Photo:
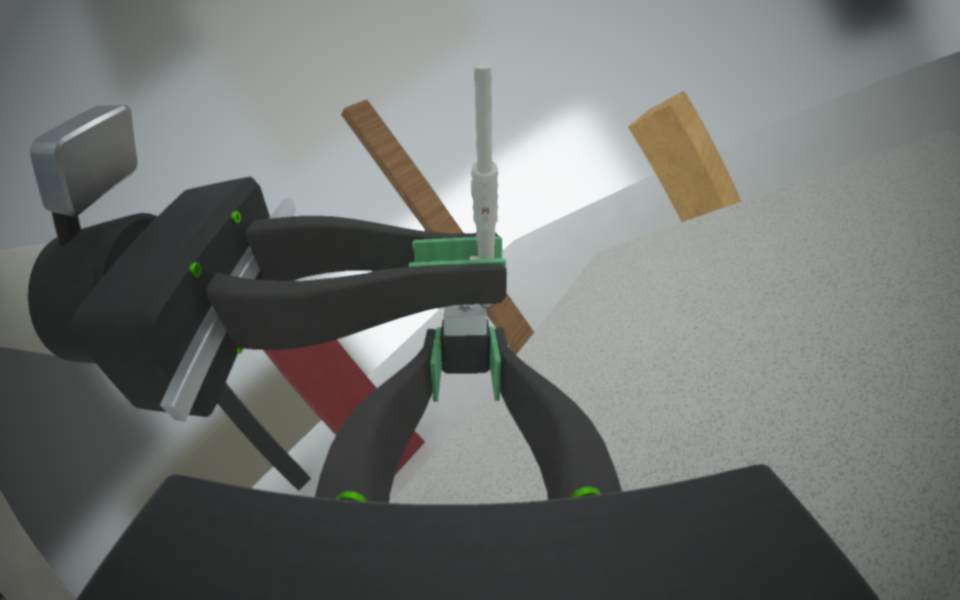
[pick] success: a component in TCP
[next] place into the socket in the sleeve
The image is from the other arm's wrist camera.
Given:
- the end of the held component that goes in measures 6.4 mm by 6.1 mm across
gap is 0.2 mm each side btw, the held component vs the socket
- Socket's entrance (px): x=464, y=307
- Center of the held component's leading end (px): x=486, y=306
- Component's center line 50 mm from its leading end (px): x=484, y=183
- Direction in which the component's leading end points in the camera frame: [0.02, 0.74, 0.67]
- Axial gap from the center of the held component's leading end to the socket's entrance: 0.8 mm
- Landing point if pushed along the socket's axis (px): x=486, y=308
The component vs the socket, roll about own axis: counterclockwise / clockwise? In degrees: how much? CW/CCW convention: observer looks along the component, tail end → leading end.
Can't tell exactly from this view: probably between 18 degrees clockwise and 9 degrees counterclockwise. A closer look or another angle would help.
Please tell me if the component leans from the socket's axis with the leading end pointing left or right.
Right
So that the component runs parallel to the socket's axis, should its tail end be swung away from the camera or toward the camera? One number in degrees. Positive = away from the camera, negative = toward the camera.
20
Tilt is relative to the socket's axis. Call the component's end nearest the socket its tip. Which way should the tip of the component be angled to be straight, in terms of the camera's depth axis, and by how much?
Toward the camera, 20°
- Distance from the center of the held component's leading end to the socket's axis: 8.3 mm
